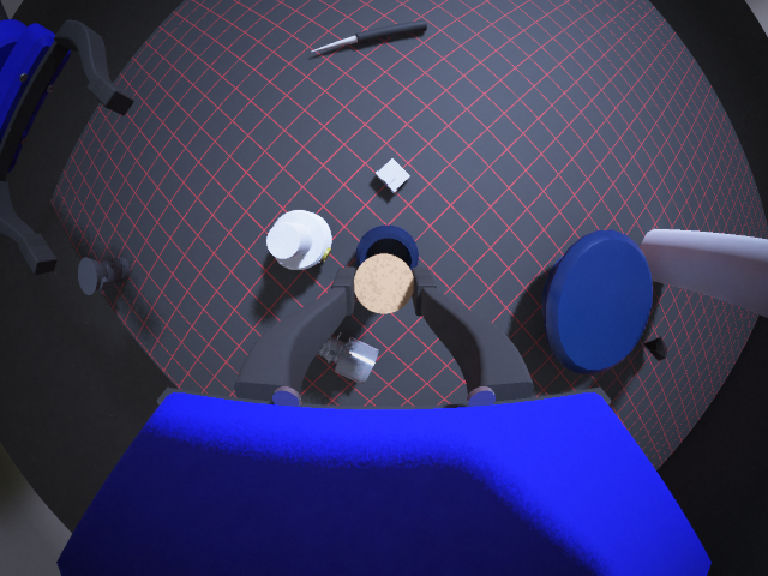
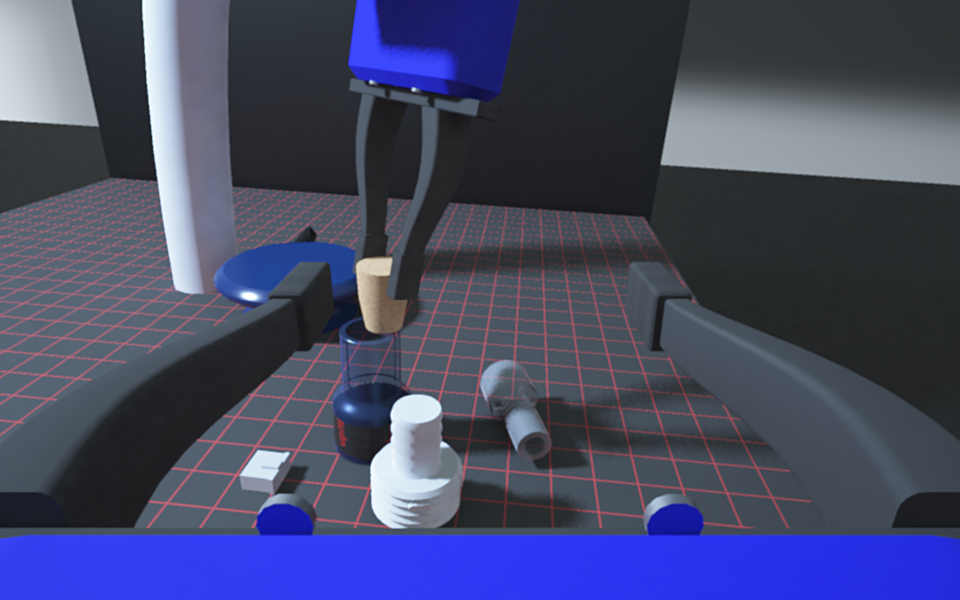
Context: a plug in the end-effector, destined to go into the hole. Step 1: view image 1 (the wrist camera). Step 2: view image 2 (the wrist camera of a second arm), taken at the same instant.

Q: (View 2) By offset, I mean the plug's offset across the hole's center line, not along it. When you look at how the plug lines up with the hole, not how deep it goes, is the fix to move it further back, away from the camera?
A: No
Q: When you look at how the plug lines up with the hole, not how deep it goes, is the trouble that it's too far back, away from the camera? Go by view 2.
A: Yes
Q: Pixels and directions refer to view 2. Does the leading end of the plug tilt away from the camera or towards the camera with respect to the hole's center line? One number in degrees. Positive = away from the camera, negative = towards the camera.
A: 0
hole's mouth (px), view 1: [388, 261]
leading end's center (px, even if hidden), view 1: [384, 274]
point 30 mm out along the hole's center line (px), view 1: [388, 267]
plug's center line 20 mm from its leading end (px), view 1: [384, 280]
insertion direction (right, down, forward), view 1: [0.00, -0.17, 0.99]
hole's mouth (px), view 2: [370, 329]
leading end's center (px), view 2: [384, 325]
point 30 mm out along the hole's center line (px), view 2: [368, 273]
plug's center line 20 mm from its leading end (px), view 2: [383, 288]
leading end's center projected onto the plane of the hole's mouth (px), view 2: [384, 327]
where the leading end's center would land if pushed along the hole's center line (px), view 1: [384, 274]
